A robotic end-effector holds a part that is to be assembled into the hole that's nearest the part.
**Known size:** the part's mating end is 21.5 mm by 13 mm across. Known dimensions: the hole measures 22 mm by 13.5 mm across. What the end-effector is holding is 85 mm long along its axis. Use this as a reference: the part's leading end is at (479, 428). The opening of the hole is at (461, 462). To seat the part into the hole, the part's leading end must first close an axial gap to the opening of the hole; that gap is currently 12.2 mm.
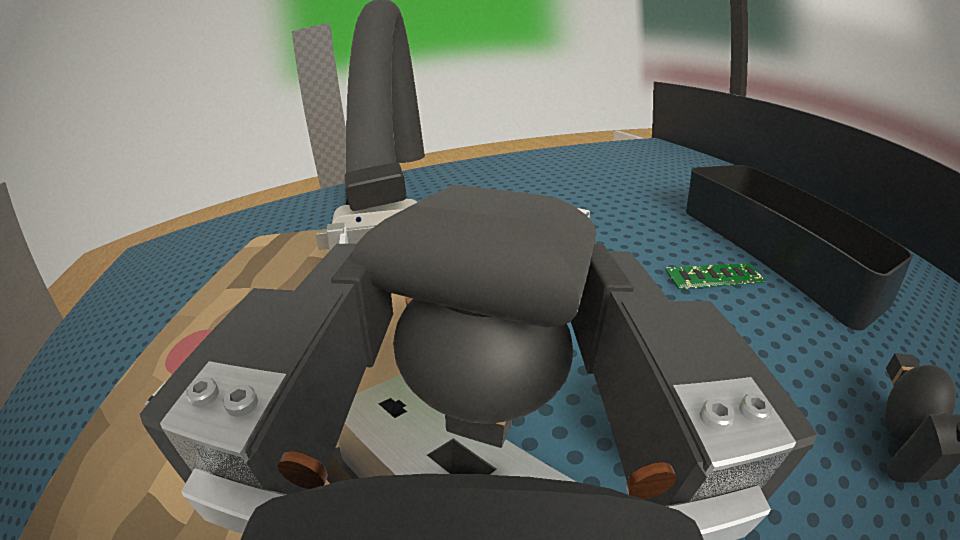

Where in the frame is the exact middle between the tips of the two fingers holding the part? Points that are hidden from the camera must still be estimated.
(482, 281)

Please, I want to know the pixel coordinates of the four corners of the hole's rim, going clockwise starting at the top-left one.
(428, 455), (453, 439), (495, 469), (470, 488)

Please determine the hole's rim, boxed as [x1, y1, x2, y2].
[428, 439, 495, 488]

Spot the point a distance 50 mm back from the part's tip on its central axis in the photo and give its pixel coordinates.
(483, 316)

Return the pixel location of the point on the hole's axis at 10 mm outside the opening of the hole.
(463, 444)

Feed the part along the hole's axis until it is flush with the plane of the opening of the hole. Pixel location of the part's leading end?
(476, 450)

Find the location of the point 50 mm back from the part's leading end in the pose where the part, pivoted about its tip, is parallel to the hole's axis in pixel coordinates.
(495, 307)

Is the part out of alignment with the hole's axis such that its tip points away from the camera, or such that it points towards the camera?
Away

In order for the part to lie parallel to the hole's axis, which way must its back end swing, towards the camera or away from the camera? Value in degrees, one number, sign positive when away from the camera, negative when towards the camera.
7

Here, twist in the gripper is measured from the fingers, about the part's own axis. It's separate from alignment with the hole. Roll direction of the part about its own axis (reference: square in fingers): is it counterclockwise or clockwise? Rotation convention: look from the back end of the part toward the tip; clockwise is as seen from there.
Clockwise

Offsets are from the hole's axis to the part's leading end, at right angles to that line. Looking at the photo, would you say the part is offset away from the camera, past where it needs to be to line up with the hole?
Yes

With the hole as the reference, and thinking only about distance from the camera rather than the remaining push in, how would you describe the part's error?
Further from the camera than the target

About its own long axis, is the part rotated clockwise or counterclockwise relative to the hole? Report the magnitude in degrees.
Counterclockwise, 21°

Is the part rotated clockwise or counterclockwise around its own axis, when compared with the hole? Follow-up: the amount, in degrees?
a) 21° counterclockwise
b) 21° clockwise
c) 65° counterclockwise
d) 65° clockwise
a

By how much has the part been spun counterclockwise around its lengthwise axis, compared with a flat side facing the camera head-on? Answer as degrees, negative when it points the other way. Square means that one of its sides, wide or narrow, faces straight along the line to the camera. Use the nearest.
-19

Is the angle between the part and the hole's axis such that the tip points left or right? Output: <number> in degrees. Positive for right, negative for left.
4

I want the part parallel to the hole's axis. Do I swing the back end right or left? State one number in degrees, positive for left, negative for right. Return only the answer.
-4

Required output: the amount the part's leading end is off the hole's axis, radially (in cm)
0.91 cm
